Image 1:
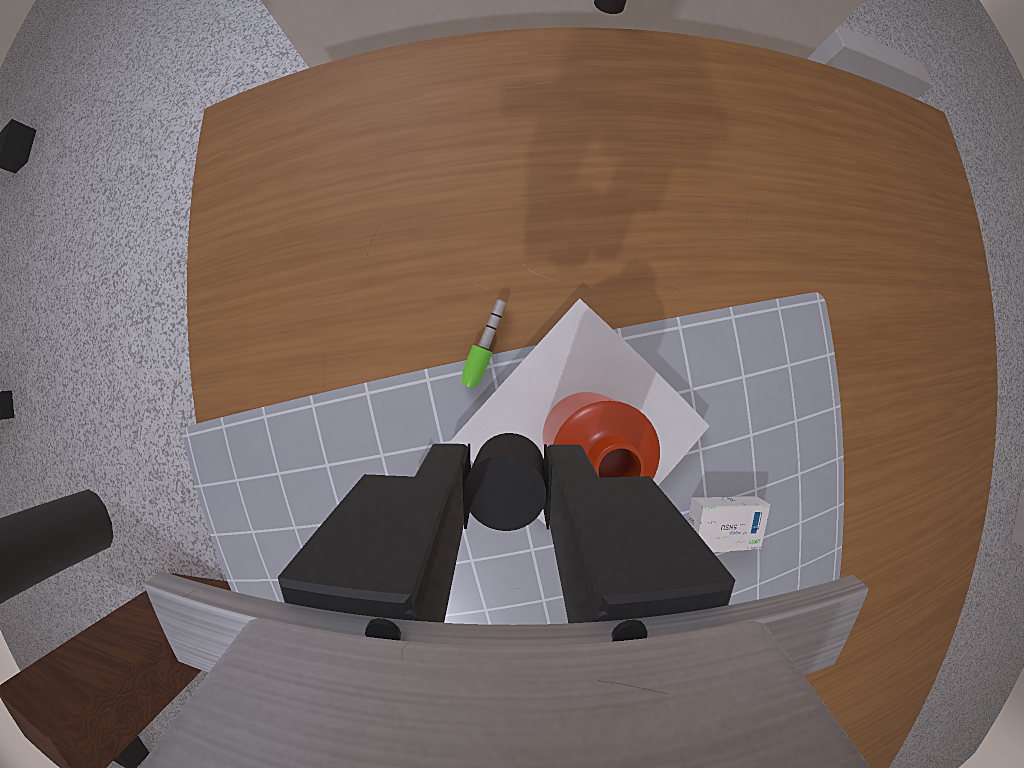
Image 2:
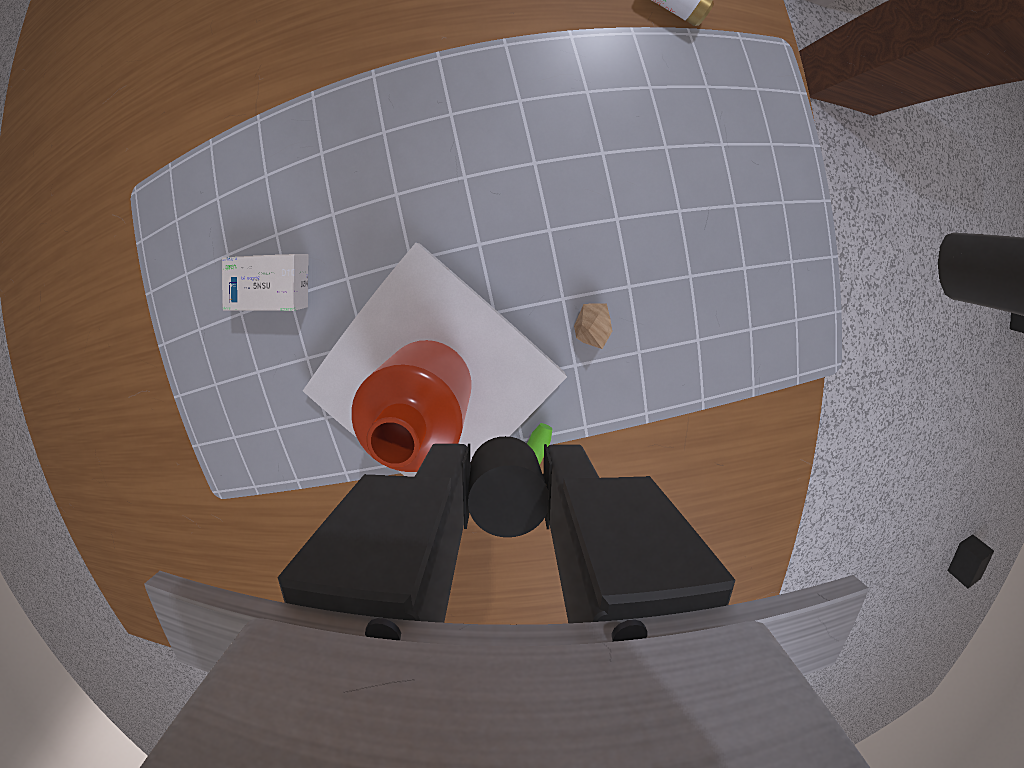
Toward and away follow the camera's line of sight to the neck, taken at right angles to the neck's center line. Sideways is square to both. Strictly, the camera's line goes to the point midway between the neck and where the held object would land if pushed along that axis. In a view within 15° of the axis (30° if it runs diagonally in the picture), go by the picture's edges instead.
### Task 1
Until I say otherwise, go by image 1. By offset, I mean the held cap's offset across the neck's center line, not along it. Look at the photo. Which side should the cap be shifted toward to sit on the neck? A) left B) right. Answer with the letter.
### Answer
B
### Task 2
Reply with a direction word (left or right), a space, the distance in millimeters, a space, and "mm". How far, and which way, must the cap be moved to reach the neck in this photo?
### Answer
right 36 mm
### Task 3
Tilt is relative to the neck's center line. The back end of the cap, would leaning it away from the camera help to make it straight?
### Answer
No
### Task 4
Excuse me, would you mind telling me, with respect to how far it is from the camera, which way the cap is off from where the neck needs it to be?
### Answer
Too near the camera
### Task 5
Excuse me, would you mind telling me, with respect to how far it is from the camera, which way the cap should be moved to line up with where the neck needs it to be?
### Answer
Farther from the camera
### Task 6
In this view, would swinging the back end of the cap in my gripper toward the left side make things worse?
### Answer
Yes
